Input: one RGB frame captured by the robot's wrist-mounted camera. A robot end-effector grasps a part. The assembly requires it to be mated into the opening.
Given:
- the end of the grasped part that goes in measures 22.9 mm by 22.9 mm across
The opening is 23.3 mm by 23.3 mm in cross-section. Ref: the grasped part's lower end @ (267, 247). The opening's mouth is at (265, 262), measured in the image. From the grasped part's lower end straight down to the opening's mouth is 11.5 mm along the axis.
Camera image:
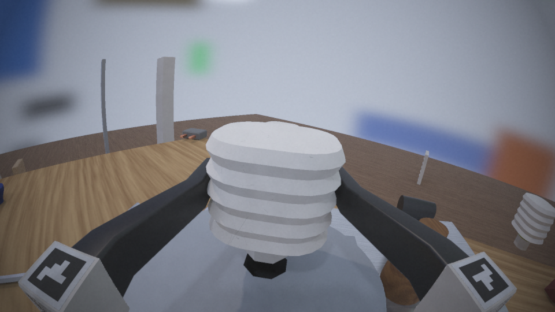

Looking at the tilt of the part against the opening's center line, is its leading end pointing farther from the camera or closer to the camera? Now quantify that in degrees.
0°
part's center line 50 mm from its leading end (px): (276, 158)
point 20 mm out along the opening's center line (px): (268, 235)
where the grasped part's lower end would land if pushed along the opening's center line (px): (265, 262)
